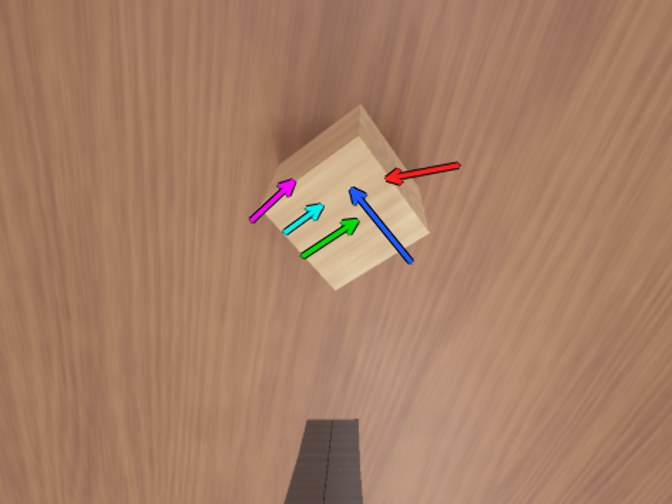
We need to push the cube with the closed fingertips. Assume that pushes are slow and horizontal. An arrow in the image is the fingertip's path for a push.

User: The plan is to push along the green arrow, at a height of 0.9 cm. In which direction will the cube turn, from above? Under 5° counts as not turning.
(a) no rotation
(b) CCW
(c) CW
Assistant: b
